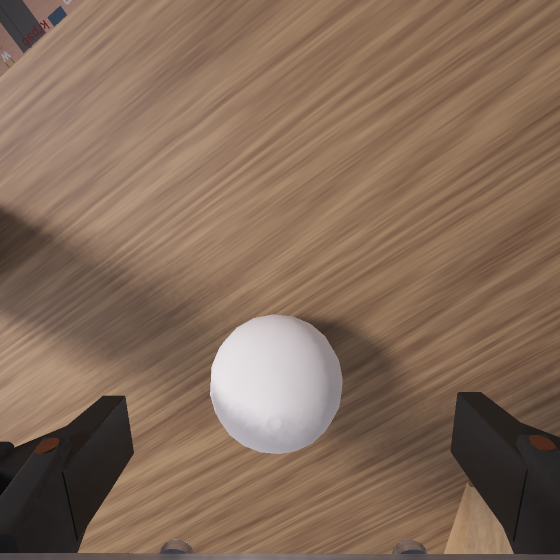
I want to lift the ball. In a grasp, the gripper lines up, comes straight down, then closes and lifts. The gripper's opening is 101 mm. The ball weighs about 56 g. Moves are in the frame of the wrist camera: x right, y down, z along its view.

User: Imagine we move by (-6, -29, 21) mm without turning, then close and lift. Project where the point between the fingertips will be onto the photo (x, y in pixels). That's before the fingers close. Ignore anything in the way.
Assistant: (273, 323)

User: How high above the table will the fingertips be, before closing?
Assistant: 38 mm

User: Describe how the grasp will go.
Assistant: It slips out as the fingers close.
